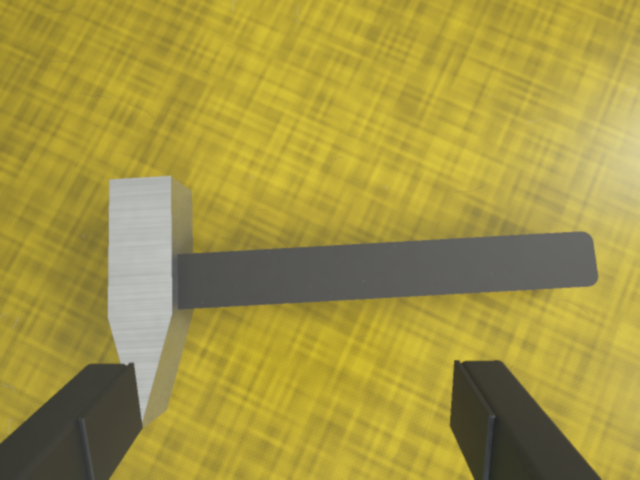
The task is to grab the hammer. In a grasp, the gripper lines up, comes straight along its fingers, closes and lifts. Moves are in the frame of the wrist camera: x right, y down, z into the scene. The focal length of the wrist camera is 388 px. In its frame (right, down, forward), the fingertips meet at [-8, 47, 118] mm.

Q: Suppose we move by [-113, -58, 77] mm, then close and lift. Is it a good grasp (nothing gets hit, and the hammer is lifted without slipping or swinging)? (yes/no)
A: no
